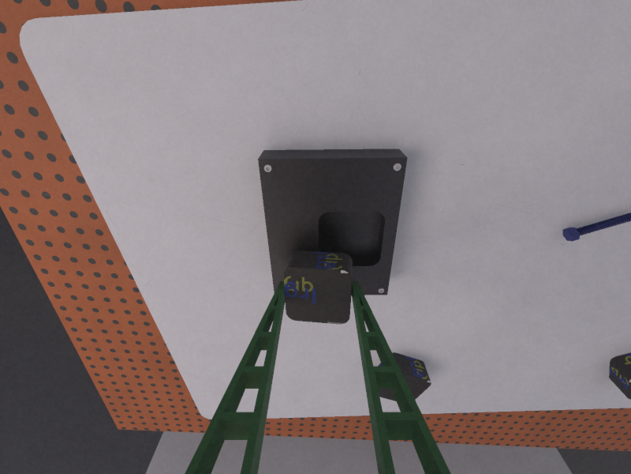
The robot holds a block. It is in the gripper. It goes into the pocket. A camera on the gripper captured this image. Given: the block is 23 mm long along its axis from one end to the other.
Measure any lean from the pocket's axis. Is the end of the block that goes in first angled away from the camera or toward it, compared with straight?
away
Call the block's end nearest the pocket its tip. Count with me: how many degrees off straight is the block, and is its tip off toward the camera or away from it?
6 degrees, away from the camera.
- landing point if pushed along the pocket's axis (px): [321, 272]
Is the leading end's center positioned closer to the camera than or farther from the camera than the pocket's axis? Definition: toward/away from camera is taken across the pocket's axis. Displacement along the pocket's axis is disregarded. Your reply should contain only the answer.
farther
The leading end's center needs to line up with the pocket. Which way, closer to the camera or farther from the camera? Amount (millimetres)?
26.5 mm closer
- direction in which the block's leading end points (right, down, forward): [0.11, -0.42, 0.90]
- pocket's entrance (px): [350, 240]
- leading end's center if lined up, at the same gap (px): [351, 245]
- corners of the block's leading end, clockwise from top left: [290, 250], [352, 253], [349, 303], [293, 299]
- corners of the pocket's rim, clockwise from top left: [318, 212], [386, 211], [379, 266], [318, 266]
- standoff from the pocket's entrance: 5.7 mm
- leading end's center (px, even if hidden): [321, 277]
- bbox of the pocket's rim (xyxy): [318, 211, 386, 266]
